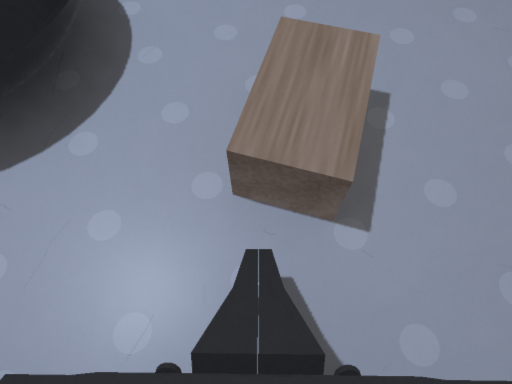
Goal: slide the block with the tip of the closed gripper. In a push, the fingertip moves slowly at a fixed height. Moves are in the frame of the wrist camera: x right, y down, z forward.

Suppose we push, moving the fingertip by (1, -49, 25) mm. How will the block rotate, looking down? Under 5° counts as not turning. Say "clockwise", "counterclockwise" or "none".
clockwise

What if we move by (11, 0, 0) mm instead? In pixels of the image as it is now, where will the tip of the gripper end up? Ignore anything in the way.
(288, 269)

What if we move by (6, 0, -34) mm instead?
(281, 297)
